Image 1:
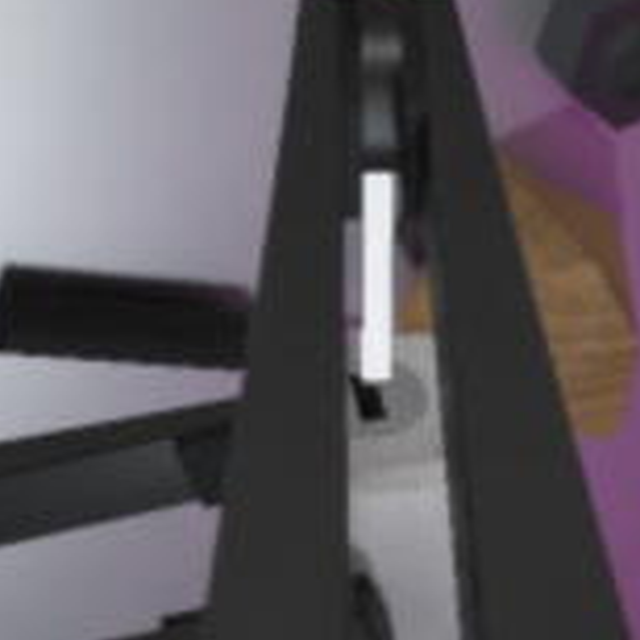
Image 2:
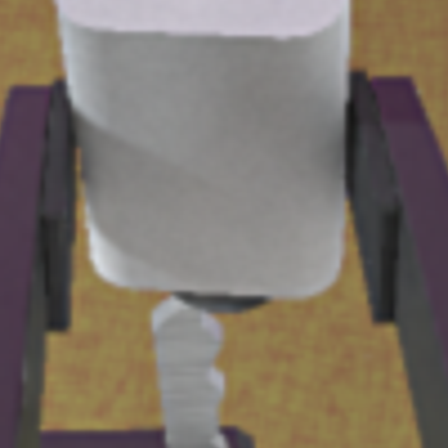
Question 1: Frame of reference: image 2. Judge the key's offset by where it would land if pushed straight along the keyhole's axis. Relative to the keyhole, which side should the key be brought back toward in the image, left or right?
Right

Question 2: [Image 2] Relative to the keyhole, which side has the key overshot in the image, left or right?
Left
